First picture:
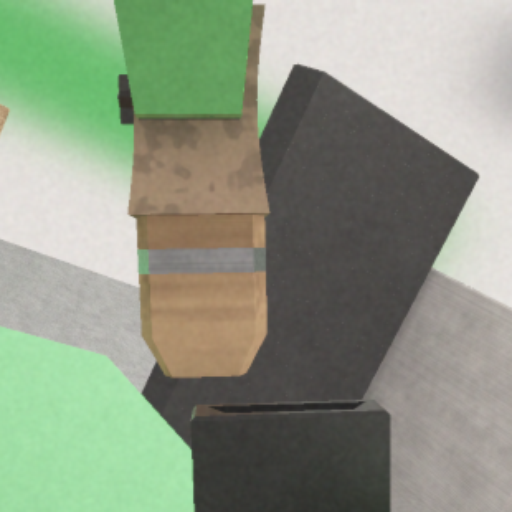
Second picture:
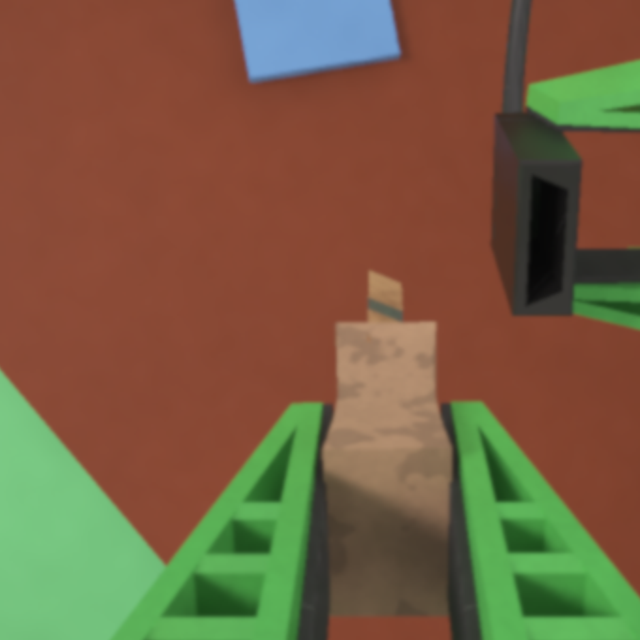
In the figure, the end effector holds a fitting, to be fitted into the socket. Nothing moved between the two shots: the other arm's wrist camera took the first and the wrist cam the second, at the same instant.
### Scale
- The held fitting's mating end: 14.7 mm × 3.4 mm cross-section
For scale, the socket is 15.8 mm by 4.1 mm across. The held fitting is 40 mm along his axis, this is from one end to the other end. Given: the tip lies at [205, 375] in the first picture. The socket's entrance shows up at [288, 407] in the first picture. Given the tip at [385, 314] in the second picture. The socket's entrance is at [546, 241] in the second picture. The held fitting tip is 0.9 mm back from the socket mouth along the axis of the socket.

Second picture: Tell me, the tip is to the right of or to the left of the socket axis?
left
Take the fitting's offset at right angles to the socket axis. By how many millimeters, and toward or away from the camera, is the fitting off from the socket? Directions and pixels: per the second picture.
4 mm away from the camera.
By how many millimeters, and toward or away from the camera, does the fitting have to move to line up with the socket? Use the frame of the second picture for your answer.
4 mm toward the camera.
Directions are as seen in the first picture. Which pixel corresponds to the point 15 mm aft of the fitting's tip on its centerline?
[201, 245]
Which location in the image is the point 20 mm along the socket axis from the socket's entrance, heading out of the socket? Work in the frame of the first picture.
[284, 195]
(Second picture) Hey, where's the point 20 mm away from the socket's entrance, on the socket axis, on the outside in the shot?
[582, 318]
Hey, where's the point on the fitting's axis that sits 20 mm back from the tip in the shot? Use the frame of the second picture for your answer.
[386, 403]
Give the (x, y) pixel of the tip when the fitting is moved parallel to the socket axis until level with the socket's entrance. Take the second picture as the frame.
[385, 311]
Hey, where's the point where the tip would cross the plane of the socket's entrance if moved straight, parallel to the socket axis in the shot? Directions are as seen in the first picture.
[205, 382]
